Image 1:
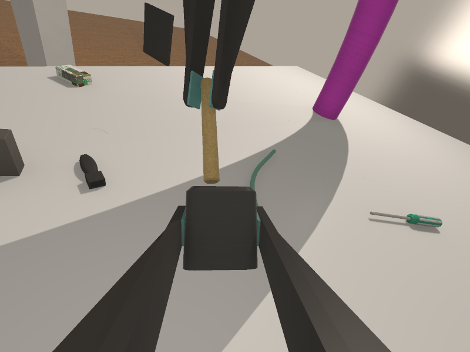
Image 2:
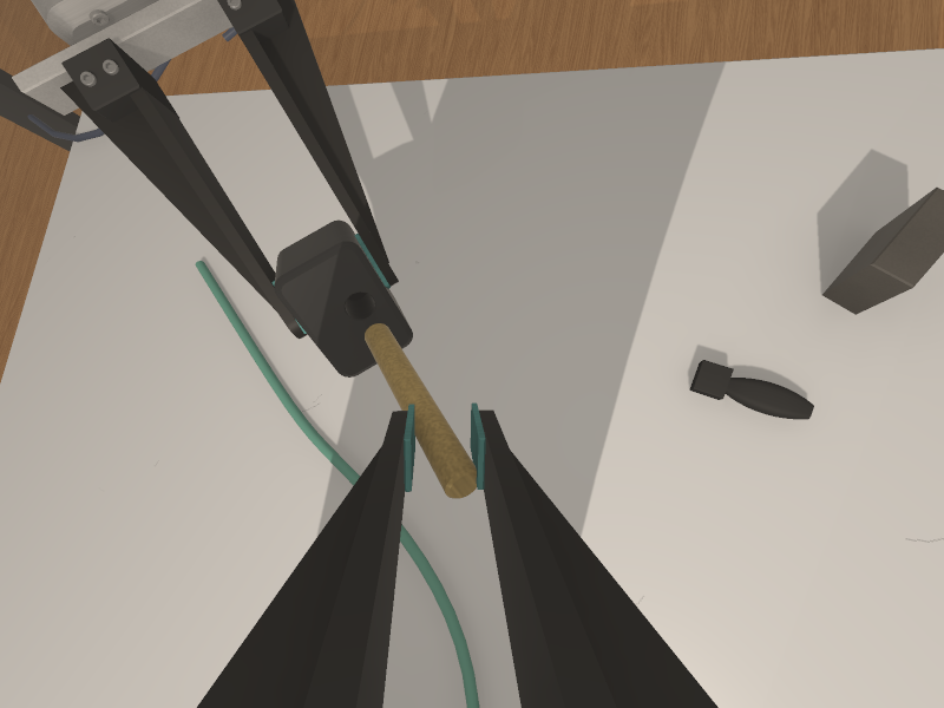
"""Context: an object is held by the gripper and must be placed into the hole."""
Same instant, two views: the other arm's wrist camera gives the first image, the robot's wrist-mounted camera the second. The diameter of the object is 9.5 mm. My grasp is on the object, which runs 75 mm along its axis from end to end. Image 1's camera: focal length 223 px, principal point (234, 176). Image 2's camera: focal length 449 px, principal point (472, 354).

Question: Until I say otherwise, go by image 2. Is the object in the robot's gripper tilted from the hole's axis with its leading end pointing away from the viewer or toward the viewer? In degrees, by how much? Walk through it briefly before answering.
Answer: Leading end at (376, 333)
50 mm back along its center line: (427, 421)
If it were straight, that would be at (405, 411)
The difference has a component of 18.1 px away from the viewer
At about 2.89 px/mm, that's 18.1 / 2.89 = 6.3 mm
Its back end leans asin(6.3 / 50) = 7° that way, so its leading end points toward the viewer
So: toward, 7°
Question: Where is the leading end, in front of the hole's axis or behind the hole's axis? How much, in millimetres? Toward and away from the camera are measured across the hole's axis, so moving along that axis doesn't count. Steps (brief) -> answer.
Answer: Image 2: leading end at (376, 333), hole at (360, 306)
Image 1: leading end at (211, 181), hole at (211, 191)
Let g be the gap along the axis, d the offset away from image 2's camera, and s the offset to the right in image 2
s ≈ 2.3 mm
In image 2 it looks 11.0 mm out along the axis: 0.38 g + 0.92 d - 0.02 s = 11.0
In image 1 it looks 5.8 mm out along the axis: 0.99 g - 0.12 d - 0.03 s = 5.8
Solving: g = 7.0 mm, d = 9.1 mm
So: behind, 9.1 mm
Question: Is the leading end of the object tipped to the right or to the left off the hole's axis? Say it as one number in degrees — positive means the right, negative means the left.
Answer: -6
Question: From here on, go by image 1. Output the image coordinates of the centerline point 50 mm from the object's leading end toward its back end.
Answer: (208, 111)
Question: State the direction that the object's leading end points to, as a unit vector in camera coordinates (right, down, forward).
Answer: [0.08, 0.94, -0.33]
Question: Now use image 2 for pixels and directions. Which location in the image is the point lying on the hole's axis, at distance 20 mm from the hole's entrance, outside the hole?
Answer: (368, 329)
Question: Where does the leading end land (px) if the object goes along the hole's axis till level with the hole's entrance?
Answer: (373, 326)
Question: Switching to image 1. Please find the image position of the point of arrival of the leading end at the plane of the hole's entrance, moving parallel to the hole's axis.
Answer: (211, 193)
